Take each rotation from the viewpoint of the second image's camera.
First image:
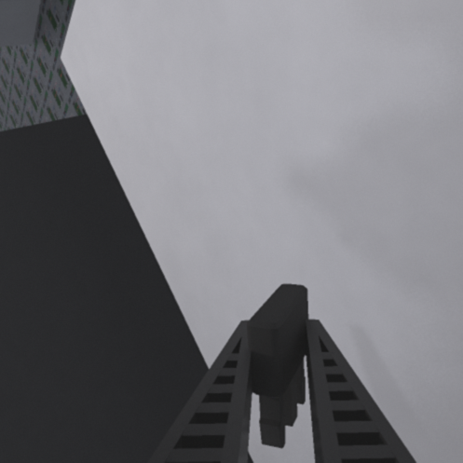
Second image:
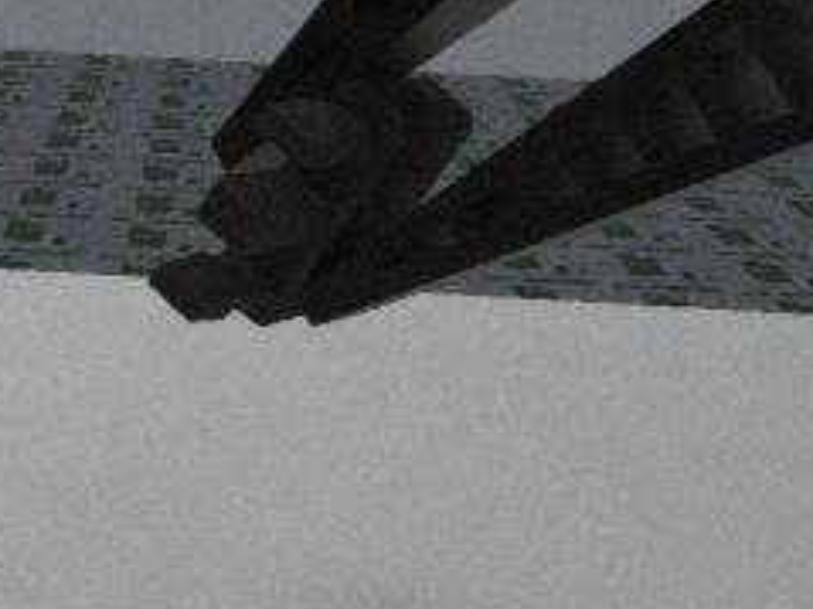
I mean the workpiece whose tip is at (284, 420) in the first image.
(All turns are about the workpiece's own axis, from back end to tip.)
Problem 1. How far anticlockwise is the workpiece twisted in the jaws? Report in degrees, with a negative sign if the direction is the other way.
20
